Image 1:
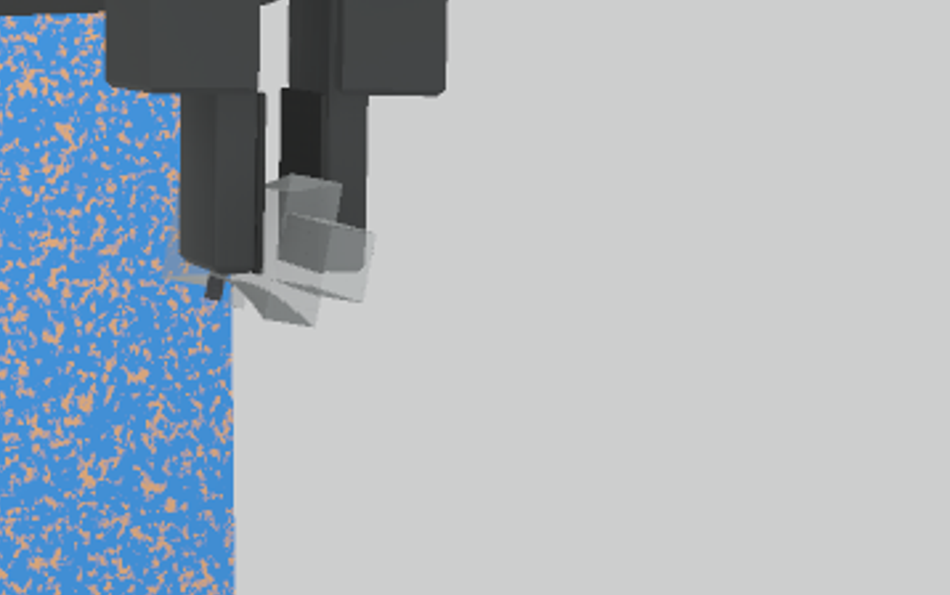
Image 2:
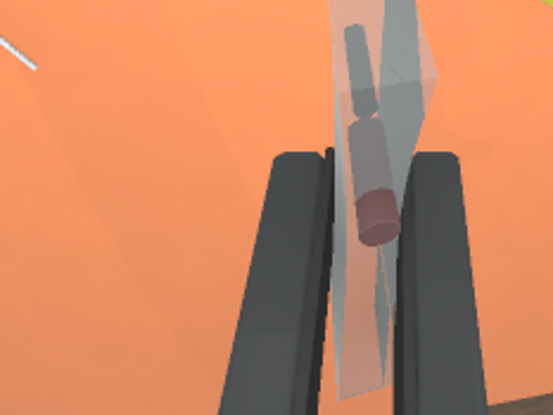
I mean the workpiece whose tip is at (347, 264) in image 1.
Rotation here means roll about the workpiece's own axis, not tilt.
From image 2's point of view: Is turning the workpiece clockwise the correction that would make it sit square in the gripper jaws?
Yes

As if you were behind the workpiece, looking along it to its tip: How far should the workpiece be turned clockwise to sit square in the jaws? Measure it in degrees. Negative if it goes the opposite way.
10

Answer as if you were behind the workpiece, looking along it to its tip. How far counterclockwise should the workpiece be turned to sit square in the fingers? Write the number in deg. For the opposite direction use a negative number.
-10

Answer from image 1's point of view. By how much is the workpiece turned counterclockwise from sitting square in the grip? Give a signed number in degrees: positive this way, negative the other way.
-10

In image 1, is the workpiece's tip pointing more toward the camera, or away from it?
Toward
